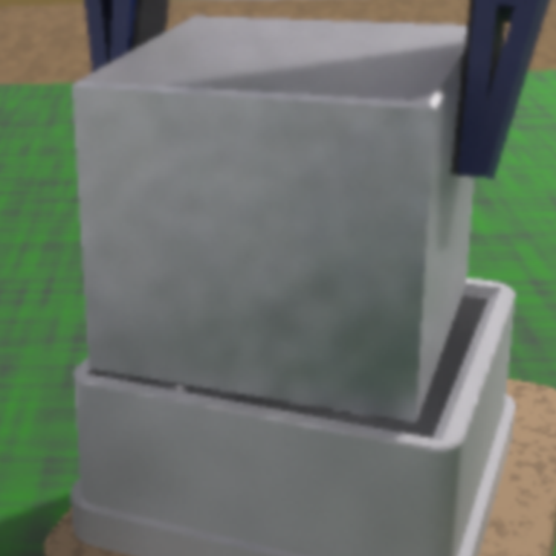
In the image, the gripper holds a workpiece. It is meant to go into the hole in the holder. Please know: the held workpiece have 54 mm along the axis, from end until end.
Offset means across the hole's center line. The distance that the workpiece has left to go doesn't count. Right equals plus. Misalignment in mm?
-3 mm

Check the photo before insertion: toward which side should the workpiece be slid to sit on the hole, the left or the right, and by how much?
The right, 3 mm

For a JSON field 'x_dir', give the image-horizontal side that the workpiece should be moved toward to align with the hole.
right

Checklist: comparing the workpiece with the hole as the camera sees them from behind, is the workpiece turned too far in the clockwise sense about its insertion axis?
No

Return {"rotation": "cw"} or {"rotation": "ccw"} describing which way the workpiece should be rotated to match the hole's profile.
{"rotation": "cw"}
